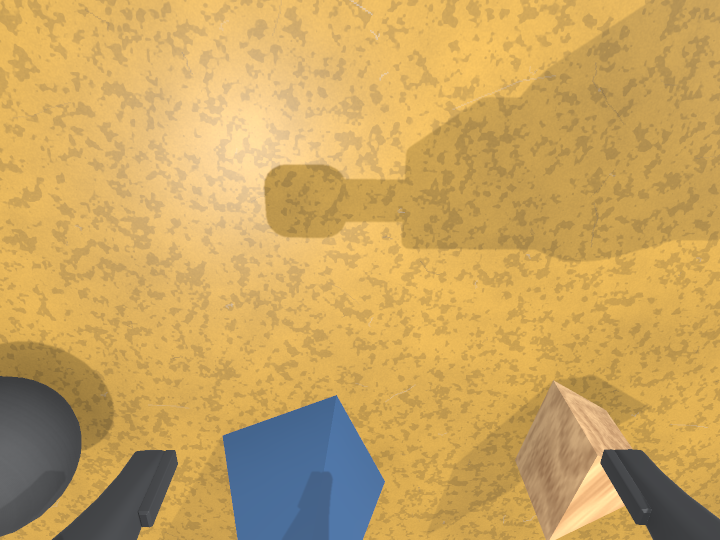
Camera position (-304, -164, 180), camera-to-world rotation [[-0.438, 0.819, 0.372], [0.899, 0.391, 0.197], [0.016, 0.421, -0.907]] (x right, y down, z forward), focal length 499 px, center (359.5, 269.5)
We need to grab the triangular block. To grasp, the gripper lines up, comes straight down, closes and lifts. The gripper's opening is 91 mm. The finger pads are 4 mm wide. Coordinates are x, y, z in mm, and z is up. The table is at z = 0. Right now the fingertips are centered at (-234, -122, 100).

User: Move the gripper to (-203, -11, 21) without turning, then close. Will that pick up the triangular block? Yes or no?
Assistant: Yes

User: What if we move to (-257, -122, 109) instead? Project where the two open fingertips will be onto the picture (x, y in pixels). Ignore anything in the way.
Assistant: (199, 408) and (701, 408)
